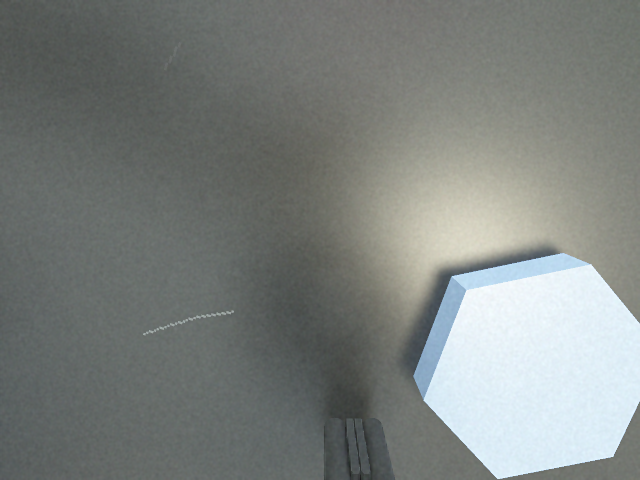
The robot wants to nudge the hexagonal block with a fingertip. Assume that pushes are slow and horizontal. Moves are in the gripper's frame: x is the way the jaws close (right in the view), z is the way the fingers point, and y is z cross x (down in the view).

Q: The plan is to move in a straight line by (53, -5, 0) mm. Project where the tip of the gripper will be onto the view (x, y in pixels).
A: (559, 429)

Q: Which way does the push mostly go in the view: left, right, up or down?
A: right

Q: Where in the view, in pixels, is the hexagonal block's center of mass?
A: (530, 364)

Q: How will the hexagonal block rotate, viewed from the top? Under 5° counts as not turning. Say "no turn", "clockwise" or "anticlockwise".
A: anticlockwise
